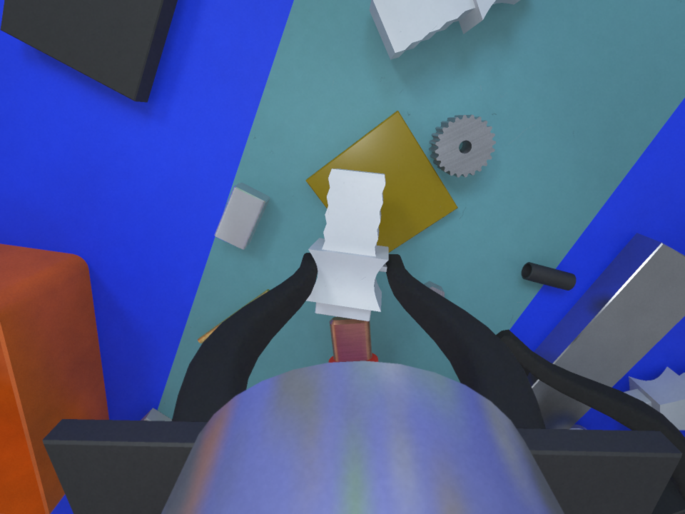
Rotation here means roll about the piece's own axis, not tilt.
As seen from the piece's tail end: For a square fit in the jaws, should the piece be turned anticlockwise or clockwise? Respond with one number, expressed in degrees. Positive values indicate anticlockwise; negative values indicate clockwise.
6

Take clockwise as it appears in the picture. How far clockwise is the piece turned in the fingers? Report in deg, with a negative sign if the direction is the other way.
6

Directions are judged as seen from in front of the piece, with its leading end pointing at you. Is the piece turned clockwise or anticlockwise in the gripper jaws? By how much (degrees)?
anticlockwise, 6°
